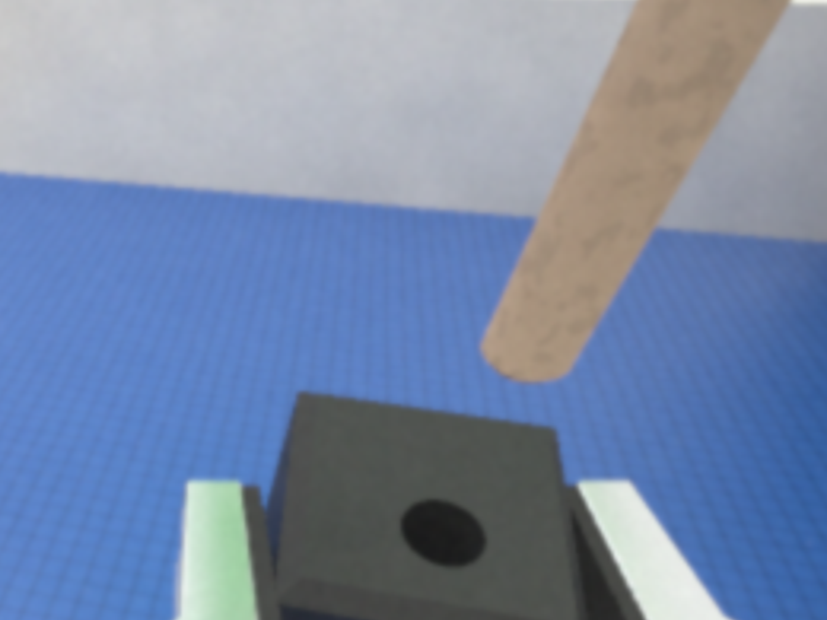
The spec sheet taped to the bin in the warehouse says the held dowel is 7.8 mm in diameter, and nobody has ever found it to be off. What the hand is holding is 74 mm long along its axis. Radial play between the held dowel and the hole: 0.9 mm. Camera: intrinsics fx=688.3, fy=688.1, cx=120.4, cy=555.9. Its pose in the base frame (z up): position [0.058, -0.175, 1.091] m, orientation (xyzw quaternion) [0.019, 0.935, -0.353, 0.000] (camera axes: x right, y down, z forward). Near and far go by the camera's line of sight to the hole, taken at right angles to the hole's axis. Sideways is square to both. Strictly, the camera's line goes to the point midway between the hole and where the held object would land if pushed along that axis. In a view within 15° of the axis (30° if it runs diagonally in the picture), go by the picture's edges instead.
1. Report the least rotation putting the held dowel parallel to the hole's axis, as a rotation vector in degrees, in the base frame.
[-4, -1, 0]
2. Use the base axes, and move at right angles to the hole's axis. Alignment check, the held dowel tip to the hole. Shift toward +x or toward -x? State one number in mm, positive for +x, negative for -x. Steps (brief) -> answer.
Move to the right ≈ 2.5 mm, along [-0.77, 0.63, -0.09]
Move away from the viewer ≈ -3.7 mm, along [-0.64, -0.76, 0.12]
x: 2.5 × -0.77 + -3.7 × -0.64 = 0.4 mm
So: 0.4
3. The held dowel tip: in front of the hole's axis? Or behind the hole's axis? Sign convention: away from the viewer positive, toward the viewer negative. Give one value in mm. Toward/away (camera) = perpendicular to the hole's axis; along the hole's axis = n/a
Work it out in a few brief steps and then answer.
Tip at (521, 363), hole at (442, 532)
Gap along the axis ≈ 21.1 mm
Pushed straight in, it lands at (435, 501)
Its miss has a component of 24.4 px away from the viewer
Scale that way ≈ 6.57 px/mm
Offset = 24.4 / 6.57 = 3.7 mm
So: 3.7
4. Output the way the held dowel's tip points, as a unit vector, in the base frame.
[-0.03, -0.08, -1.00]
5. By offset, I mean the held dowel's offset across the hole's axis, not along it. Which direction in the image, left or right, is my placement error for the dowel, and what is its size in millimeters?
Left, 2.5 mm
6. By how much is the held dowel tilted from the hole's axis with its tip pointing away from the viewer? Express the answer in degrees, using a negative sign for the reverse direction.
-2
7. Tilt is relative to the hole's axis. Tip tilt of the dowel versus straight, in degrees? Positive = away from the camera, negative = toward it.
-2°
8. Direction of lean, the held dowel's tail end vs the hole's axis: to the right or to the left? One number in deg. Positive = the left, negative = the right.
4
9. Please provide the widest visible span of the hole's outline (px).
89 px
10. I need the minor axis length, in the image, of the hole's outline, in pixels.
63 px
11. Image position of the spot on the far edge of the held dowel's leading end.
(531, 347)
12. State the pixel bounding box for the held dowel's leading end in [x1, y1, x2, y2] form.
[488, 344, 554, 383]
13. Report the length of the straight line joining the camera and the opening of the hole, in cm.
8.7 cm
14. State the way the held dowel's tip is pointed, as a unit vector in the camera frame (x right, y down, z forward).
[0.04, 0.59, 0.80]
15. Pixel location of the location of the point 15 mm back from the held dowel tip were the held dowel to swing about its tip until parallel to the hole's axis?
(617, 206)
